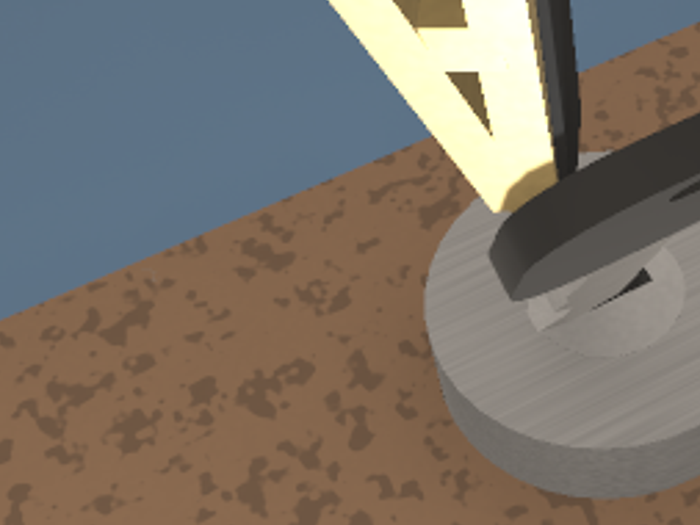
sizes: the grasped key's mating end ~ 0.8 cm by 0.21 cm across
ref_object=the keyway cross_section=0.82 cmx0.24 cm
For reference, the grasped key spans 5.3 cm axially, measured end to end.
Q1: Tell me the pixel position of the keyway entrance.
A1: (606, 290)
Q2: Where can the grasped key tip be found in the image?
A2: (568, 307)
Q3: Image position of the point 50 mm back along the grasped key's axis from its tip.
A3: (690, 157)
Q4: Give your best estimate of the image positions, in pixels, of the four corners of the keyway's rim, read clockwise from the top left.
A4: (558, 300), (639, 261), (653, 280), (571, 320)
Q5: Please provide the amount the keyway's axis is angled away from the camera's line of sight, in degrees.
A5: 35°
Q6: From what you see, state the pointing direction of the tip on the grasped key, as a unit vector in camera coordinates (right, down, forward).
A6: [-0.23, 0.18, 0.95]
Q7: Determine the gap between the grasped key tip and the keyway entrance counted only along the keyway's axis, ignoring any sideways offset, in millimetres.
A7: 1 mm
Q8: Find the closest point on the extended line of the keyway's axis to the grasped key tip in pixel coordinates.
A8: (605, 286)
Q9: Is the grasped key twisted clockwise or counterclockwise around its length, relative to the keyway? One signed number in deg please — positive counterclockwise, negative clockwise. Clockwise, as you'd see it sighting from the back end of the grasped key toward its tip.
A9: 0
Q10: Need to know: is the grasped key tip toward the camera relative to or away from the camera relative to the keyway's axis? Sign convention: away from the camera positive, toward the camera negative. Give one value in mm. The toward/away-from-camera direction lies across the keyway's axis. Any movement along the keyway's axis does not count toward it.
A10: -2
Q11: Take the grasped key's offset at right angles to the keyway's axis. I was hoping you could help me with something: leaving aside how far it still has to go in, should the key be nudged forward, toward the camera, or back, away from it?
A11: back
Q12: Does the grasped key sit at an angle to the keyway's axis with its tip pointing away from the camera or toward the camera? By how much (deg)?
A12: Away, 25°
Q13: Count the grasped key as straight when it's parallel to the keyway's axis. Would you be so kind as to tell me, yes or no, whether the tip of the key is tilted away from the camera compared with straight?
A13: Yes
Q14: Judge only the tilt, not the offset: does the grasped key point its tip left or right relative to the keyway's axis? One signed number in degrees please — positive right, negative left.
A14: -10
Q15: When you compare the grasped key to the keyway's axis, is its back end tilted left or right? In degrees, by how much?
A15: Right, 10°
